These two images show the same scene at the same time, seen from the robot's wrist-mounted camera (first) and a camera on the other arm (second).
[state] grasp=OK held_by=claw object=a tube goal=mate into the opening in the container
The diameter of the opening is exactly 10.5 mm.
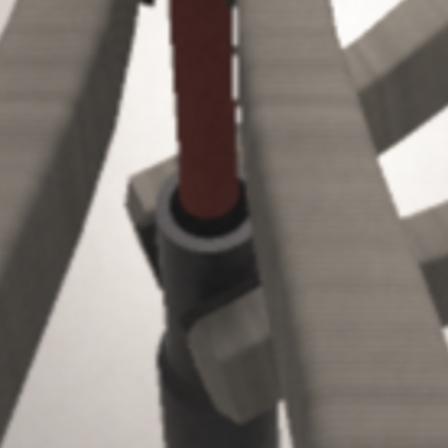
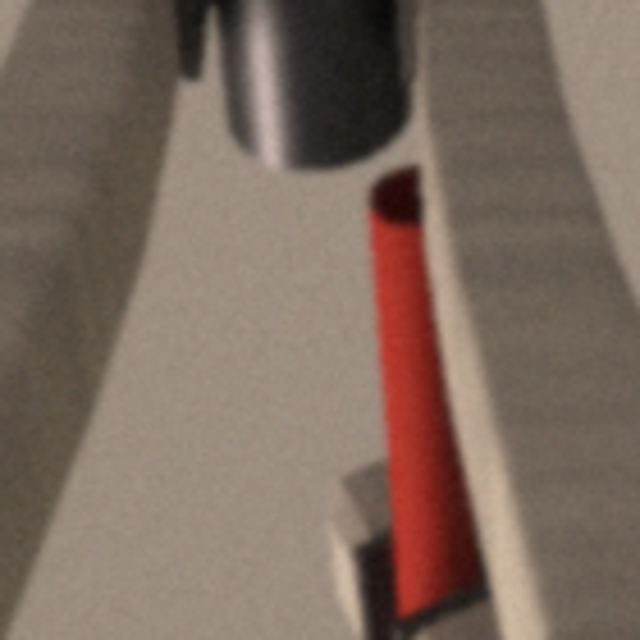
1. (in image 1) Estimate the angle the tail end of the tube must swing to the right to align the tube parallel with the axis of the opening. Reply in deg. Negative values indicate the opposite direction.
0
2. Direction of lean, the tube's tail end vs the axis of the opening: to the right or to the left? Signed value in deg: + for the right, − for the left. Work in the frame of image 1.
0
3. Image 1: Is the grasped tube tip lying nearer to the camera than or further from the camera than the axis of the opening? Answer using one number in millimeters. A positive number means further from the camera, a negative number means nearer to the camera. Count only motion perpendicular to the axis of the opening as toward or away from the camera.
-6.6
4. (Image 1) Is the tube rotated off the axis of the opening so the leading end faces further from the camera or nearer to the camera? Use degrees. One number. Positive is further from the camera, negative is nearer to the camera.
0
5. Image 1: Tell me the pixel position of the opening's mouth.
(210, 203)
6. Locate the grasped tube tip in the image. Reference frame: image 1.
(209, 192)
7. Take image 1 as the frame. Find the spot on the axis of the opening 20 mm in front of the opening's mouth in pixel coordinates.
(206, 99)
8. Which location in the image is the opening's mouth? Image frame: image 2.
(320, 107)
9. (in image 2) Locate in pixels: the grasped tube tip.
(412, 196)
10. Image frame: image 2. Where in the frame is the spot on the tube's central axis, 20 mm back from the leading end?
(425, 383)
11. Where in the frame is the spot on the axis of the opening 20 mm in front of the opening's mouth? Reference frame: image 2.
(339, 307)
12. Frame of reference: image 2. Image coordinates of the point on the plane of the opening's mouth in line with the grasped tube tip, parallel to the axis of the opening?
(404, 82)
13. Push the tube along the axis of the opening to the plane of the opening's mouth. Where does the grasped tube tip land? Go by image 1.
(211, 249)
